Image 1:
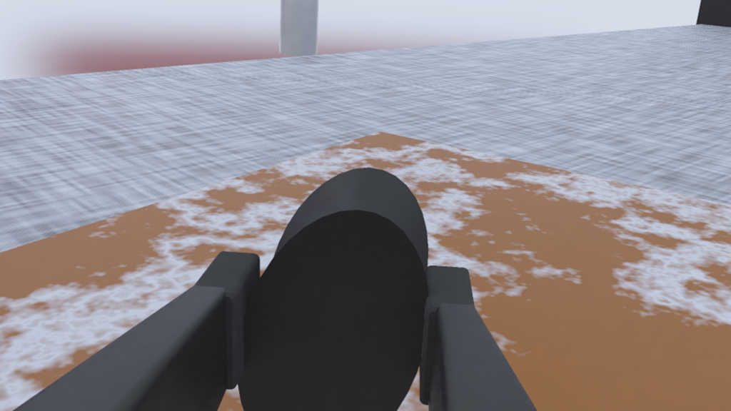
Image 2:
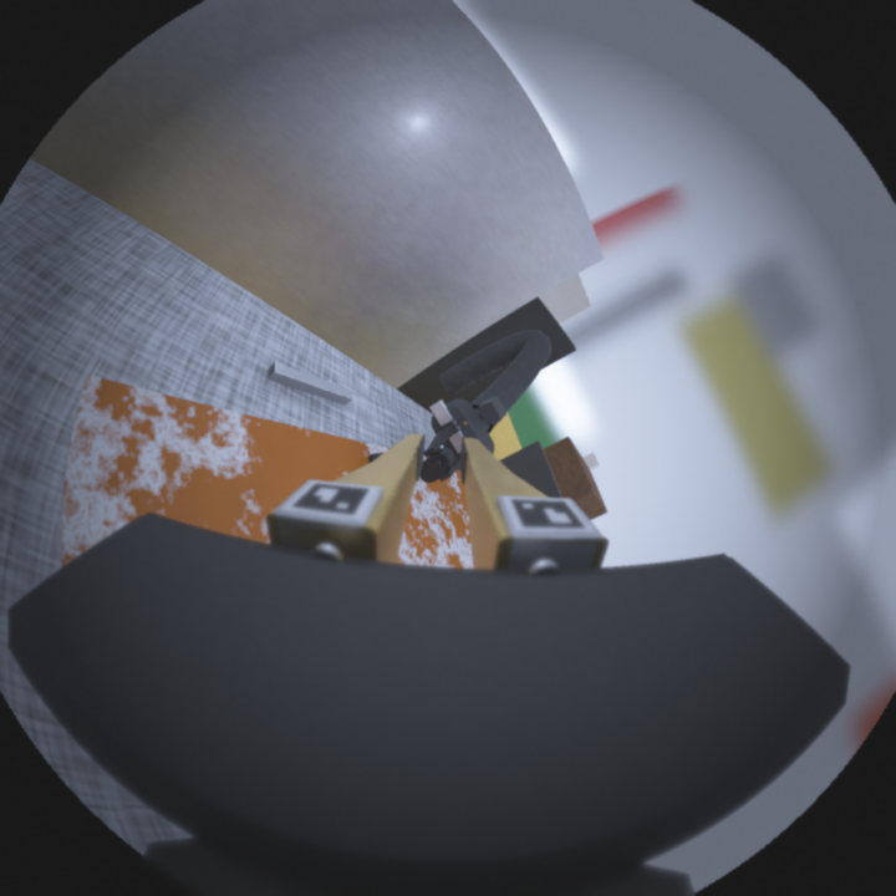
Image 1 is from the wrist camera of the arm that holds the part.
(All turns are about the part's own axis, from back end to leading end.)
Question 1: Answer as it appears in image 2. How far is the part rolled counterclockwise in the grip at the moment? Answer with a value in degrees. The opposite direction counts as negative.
15

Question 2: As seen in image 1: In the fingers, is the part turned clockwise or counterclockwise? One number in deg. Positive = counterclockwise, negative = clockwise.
-15
